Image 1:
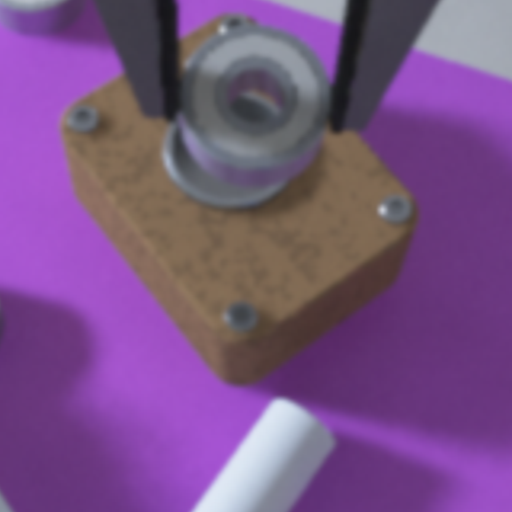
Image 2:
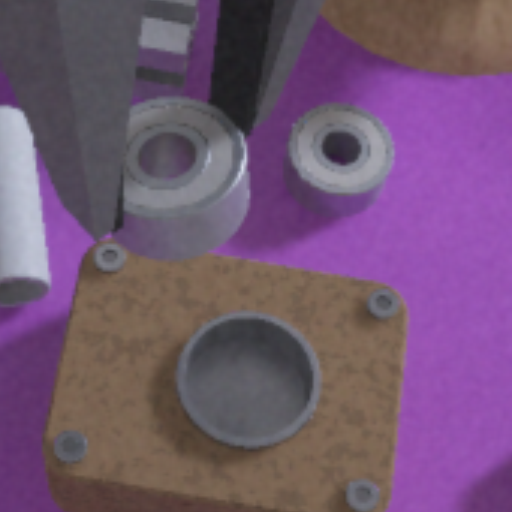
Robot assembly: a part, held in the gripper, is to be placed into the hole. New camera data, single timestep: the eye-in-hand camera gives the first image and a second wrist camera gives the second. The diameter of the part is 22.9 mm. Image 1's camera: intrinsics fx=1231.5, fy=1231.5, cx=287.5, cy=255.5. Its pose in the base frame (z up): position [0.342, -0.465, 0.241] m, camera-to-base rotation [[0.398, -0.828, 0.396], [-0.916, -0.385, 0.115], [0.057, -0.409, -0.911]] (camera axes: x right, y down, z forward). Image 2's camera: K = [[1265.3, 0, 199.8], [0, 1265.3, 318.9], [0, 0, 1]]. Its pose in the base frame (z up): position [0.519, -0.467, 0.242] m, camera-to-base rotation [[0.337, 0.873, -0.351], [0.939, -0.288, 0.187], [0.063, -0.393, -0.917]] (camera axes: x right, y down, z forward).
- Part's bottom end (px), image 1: (253, 117)
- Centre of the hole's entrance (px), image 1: (231, 146)
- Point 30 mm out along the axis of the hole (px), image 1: (234, 61)
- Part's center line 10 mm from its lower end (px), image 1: (255, 96)
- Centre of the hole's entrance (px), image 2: (249, 376)
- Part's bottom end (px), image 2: (174, 198)
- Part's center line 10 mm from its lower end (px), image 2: (167, 157)
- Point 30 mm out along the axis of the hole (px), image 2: (267, 310)
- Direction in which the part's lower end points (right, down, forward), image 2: [0.08, 0.52, 0.85]
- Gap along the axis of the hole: 44.0 mm
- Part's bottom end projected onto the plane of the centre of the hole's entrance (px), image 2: (163, 313)
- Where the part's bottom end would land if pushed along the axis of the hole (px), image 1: (246, 236)
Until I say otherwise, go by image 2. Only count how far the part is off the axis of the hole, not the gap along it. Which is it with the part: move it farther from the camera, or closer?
Move it closer to the camera, 9.2 mm.
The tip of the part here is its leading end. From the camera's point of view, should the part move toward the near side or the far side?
Toward the near side.
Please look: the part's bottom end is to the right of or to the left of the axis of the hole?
Left
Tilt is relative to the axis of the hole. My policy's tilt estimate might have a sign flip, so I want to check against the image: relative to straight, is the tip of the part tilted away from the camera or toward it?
The tip is tilted toward the camera.
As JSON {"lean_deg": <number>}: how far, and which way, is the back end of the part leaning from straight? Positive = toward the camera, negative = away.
{"lean_deg": -7}
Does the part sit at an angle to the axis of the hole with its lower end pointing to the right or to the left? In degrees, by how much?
10° right
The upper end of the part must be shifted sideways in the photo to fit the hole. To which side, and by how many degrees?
Right, 10°
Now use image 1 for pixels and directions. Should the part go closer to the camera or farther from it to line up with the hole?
Farther
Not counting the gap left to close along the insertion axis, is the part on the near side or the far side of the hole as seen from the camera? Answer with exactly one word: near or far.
near
